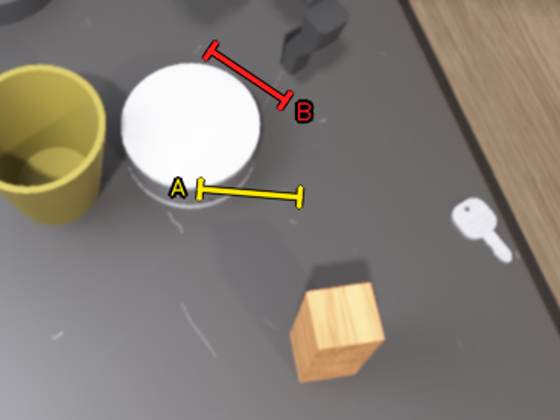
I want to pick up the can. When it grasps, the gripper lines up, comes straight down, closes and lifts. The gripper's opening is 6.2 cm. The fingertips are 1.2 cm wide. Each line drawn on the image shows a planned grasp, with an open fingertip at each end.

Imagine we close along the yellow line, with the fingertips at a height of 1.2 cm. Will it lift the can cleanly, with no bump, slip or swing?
No
